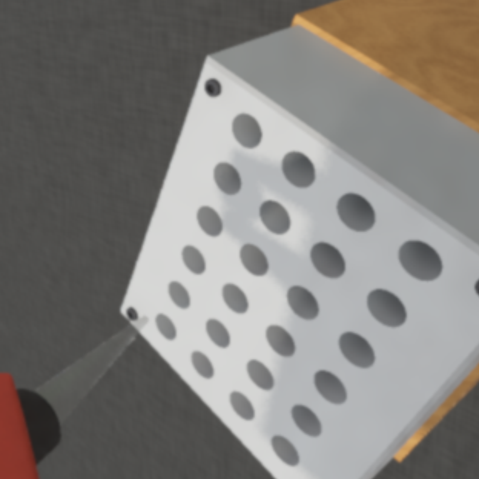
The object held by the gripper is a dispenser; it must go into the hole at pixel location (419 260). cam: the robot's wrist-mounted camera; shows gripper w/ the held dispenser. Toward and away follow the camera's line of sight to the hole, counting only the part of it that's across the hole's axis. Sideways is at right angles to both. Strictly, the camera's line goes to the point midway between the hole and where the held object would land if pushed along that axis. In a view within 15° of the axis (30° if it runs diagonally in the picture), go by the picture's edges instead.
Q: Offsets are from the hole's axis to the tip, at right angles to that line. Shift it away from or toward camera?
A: Toward
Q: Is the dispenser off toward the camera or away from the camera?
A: away from the camera
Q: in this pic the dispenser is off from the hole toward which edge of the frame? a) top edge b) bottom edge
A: a
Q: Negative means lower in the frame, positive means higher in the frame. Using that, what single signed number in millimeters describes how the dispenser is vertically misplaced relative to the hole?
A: +19.2 mm
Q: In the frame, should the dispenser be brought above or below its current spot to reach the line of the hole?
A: Below
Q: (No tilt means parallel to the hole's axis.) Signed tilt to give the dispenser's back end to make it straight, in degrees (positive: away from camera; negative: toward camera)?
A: +7°
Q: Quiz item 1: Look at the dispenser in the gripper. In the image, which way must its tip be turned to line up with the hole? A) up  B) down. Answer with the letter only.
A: B
